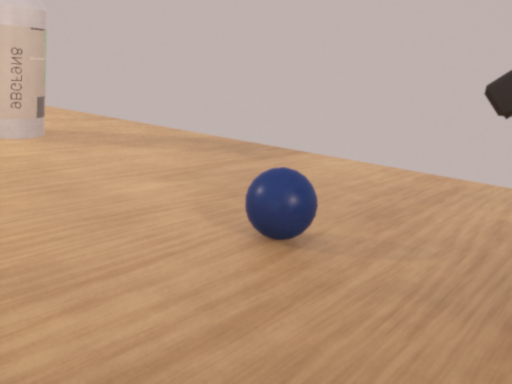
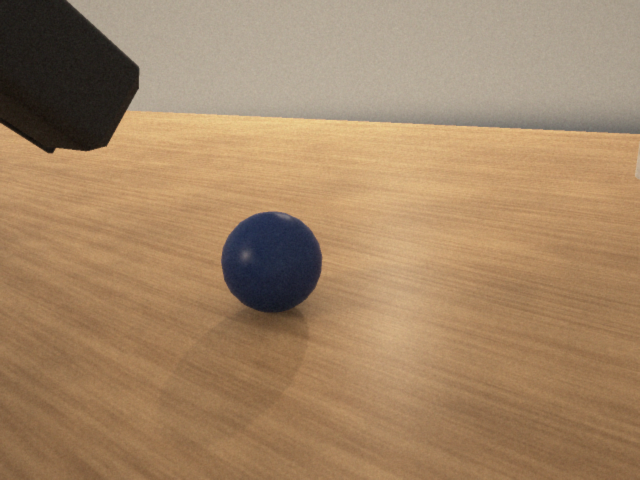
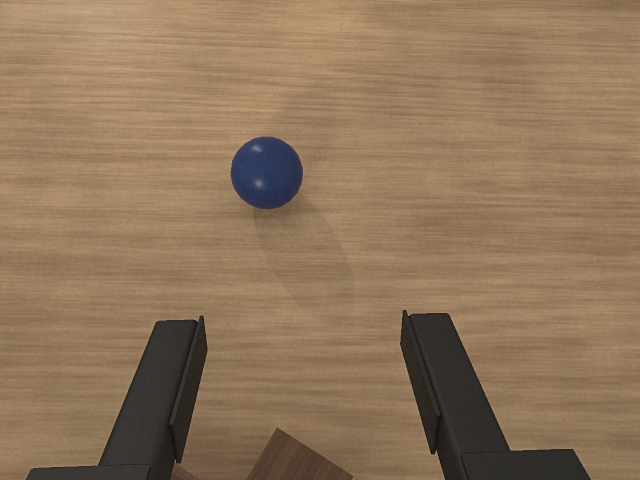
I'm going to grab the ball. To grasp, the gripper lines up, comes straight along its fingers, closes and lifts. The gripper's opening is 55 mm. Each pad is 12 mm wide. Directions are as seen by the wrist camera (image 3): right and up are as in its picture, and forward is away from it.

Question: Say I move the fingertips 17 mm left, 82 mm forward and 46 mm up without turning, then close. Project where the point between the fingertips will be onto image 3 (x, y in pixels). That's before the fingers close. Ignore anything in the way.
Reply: (270, 193)

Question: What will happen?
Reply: It's held firmly, and lifts cleanly.
